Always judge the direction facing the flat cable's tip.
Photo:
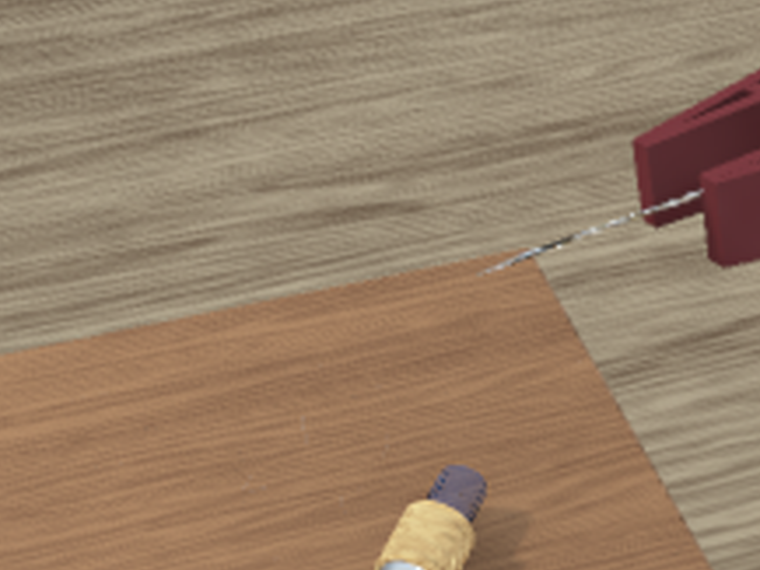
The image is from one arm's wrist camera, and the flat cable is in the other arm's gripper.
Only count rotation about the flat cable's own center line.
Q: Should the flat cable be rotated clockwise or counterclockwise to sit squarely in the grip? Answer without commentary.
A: clockwise
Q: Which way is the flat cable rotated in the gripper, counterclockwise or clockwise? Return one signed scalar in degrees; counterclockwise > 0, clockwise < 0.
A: +30
